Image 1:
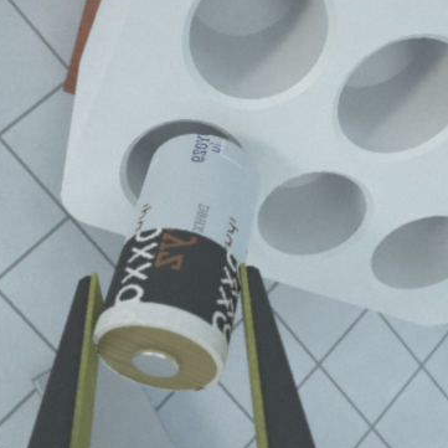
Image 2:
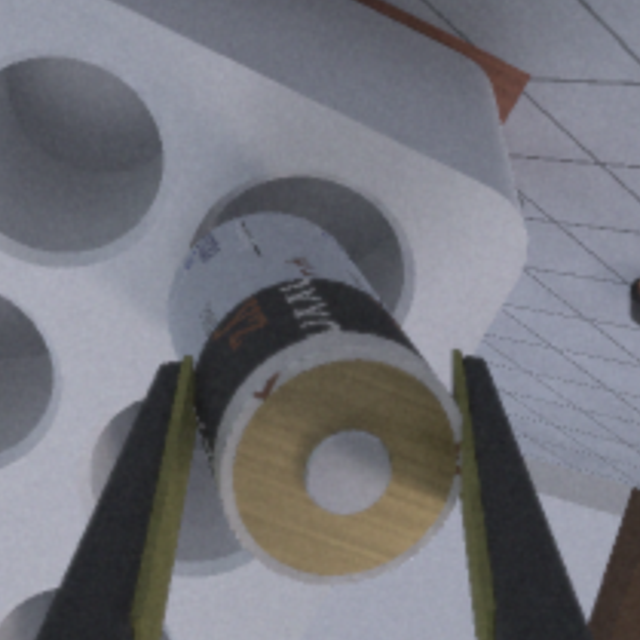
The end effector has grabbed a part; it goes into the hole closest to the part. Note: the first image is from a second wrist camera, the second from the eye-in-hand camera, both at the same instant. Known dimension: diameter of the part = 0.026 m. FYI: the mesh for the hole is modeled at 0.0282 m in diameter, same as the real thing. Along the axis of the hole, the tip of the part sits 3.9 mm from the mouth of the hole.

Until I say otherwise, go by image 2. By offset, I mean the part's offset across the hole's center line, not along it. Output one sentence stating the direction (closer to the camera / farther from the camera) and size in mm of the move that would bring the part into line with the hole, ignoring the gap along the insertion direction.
Move it 3.0 mm closer to the camera.
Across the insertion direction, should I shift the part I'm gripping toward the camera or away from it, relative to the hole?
I should shift it toward the camera.
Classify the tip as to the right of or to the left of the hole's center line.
Left
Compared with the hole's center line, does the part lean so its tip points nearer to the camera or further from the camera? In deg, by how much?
Further, 9°
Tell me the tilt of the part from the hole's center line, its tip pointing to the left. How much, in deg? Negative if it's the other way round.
13
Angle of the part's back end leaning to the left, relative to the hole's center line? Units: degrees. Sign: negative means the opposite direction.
-13
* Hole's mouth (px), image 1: (184, 176)
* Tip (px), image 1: (205, 176)
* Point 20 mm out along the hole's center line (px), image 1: (187, 232)
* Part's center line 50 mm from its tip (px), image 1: (156, 360)
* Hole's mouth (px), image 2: (300, 277)
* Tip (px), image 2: (263, 305)
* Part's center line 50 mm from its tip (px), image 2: (346, 469)
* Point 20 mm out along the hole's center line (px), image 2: (292, 347)
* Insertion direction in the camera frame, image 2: [0.01, -0.29, 0.96]
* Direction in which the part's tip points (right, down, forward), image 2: [-0.23, -0.17, 0.96]
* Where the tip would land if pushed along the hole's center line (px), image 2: (265, 292)
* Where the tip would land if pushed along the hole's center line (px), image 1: (204, 166)
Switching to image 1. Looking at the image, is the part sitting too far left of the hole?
No
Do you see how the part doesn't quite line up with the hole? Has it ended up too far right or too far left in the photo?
It's ended up too far right.
